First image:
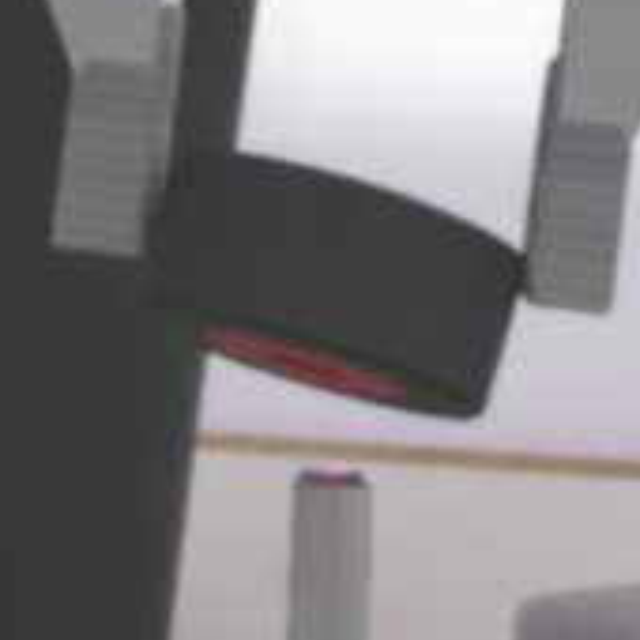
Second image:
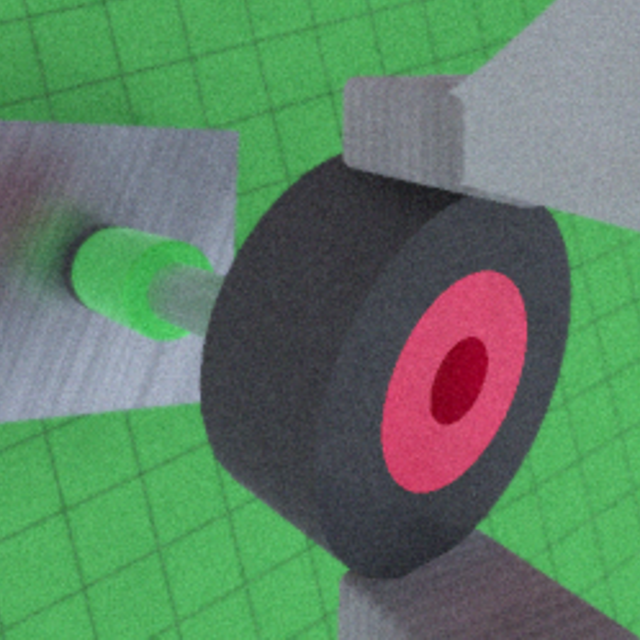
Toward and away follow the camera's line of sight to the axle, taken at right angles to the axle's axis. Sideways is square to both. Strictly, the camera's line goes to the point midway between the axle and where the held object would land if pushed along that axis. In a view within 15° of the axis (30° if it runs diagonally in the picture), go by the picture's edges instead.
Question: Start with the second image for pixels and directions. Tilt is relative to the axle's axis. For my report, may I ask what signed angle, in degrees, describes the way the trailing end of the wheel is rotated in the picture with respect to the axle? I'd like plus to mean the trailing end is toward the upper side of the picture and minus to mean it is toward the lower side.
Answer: -8°

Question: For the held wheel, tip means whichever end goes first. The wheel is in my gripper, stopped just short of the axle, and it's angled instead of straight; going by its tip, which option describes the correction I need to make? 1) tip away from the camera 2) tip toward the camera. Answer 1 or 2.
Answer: 1

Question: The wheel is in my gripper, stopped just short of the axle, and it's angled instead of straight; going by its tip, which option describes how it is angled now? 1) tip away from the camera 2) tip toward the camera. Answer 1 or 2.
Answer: 2

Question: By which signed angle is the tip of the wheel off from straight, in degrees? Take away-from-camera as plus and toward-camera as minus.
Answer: -20°

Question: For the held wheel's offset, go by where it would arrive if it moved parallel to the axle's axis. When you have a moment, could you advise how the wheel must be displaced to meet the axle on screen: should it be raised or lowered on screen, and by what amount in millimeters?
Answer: Lowered, 4 mm
